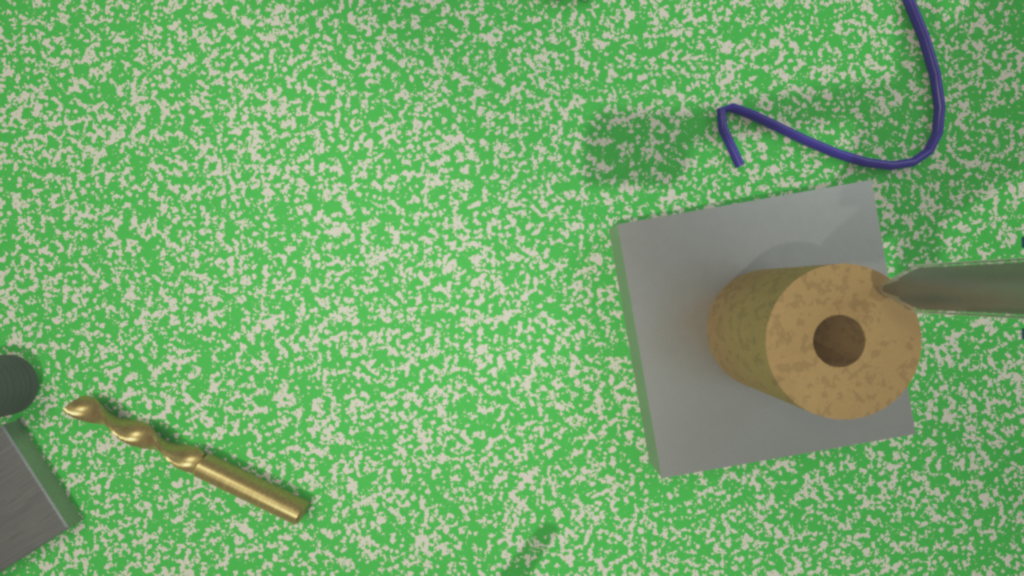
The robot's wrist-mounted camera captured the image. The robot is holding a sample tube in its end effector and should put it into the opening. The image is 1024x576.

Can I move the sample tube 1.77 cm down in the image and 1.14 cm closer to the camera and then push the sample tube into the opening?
Yes. It's already straight, so go ahead.

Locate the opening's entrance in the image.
(839, 341)

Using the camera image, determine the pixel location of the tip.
(885, 288)

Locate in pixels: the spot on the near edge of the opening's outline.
(813, 339)

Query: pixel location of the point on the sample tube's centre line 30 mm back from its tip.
(982, 288)

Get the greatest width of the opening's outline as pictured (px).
52 px

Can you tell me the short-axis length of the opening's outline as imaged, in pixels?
52 px

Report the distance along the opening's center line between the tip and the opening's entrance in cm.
0.25 cm

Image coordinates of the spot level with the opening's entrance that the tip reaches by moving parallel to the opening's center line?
(879, 288)

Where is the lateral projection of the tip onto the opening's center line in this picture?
(844, 341)
